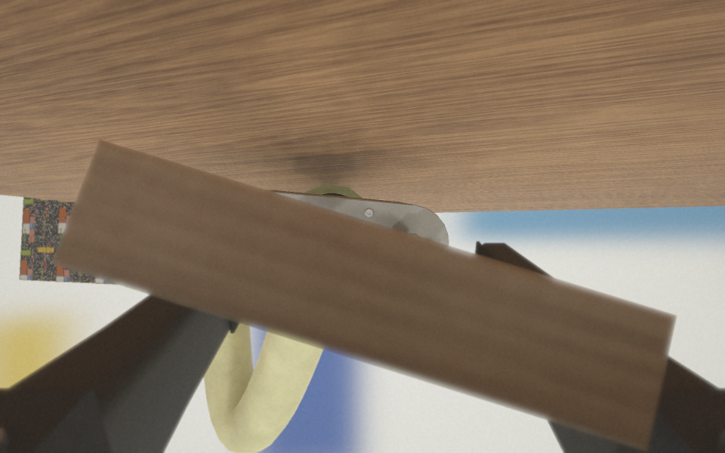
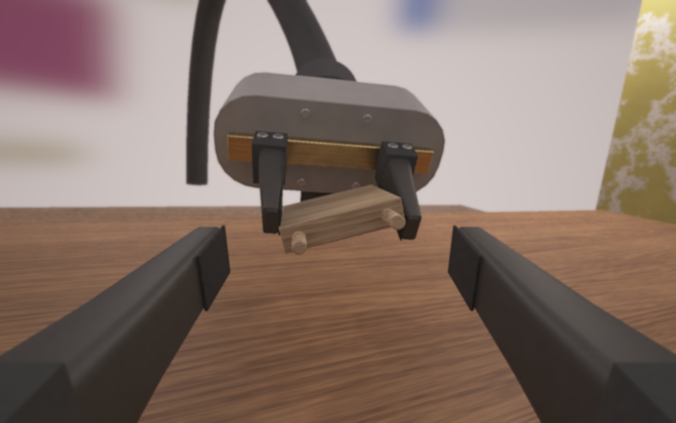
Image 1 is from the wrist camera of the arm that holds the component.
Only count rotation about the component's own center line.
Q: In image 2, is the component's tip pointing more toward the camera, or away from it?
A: toward
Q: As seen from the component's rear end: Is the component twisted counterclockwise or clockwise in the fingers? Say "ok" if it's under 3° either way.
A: clockwise
